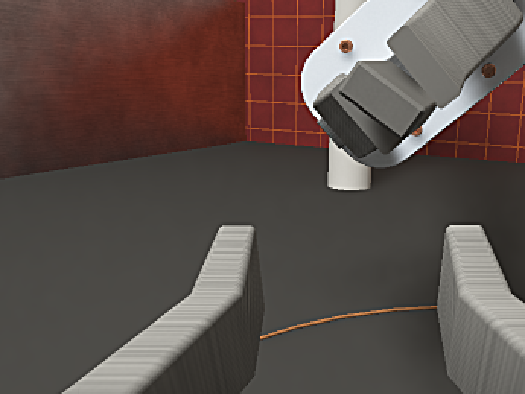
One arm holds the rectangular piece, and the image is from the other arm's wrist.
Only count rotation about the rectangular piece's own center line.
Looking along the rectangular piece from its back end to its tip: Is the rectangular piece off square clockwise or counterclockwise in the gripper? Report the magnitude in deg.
Clockwise, 14.4°
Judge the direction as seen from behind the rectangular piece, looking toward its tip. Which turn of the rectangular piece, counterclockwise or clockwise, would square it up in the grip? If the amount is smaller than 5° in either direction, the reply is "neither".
Counterclockwise
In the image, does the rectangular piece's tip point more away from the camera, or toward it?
Toward
